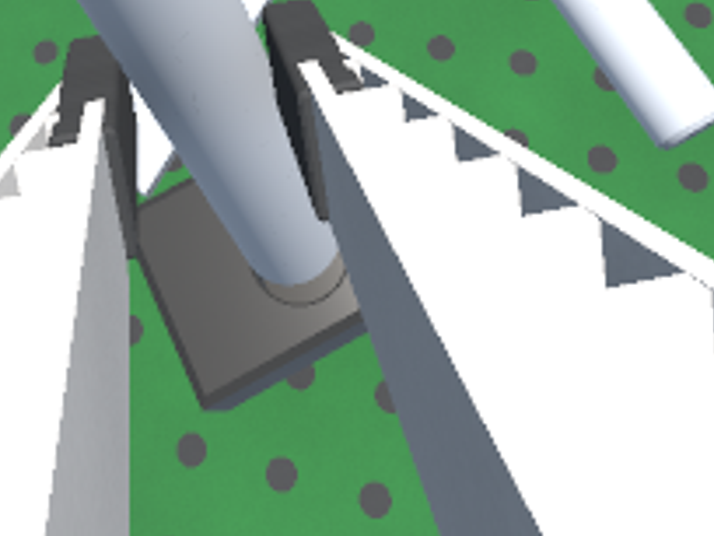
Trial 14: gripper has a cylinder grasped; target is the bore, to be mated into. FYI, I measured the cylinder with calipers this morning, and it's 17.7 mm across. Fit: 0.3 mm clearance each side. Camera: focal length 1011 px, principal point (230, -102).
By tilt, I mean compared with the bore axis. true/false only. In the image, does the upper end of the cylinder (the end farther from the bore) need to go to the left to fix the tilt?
false
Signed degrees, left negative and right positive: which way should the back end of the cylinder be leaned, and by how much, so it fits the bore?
+8°
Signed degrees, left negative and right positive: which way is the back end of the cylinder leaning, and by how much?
-8°
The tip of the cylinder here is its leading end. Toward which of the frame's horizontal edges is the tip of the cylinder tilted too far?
Toward the bottom edge
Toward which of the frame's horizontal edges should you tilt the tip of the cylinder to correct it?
Toward the top edge
